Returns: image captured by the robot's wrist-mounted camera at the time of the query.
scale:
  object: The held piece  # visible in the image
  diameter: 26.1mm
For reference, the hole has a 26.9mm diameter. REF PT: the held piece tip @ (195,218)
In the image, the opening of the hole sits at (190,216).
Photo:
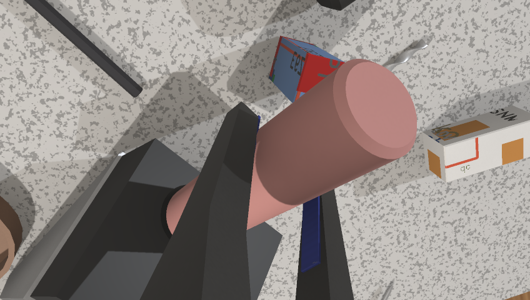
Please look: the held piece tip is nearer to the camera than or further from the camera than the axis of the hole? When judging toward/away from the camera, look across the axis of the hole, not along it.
nearer

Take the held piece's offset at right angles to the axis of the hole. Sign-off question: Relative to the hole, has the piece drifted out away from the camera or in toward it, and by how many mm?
In toward the camera, 1.5 mm

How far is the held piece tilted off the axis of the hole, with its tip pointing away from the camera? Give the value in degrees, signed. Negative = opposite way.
4.6

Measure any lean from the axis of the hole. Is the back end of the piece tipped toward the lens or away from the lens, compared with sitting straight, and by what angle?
Toward the lens, 4.6°

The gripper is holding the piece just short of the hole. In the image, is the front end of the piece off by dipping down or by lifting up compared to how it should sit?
down

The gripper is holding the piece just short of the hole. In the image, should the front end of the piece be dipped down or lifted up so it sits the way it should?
up

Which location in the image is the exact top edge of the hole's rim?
(183,185)

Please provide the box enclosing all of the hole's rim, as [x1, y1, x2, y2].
[160, 184, 217, 248]

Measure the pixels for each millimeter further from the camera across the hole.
2.1

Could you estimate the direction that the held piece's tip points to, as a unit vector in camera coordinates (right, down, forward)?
[-0.51, 0.35, 0.78]

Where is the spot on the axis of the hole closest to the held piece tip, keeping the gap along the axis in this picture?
(197,214)

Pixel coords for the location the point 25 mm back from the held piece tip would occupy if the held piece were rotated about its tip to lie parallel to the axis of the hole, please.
(229,210)

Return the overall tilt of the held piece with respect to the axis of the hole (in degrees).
9.7°
